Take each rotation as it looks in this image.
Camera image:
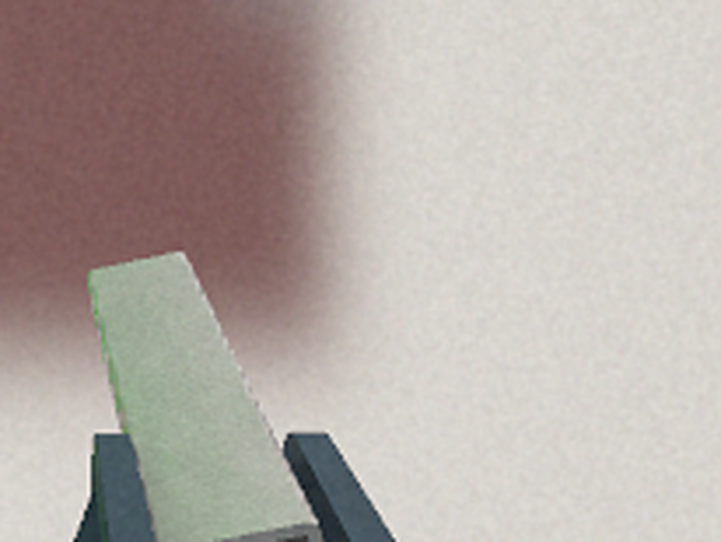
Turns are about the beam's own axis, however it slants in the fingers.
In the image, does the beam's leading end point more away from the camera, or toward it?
Away

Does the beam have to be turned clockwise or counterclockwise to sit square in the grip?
Clockwise
